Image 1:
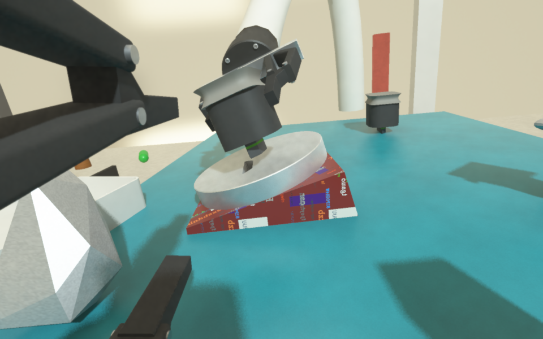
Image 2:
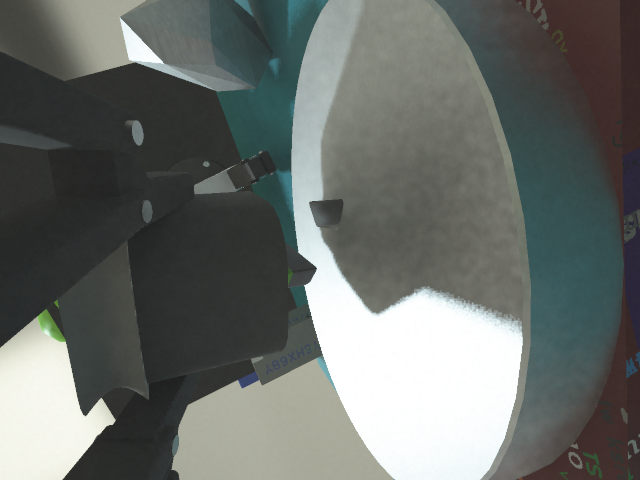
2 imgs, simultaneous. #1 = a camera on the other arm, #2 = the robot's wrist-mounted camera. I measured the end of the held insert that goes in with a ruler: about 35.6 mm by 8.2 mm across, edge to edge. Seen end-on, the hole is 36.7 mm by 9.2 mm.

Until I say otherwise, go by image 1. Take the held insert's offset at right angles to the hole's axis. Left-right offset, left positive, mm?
-14.4 mm
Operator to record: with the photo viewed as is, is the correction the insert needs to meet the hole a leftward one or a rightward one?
Leftward
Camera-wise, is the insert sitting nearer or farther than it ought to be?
nearer
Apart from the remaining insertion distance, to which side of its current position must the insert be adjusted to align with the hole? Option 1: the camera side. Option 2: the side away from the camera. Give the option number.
2
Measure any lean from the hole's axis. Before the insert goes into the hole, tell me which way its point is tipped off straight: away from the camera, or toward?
Toward
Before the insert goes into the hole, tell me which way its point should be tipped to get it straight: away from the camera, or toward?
Away
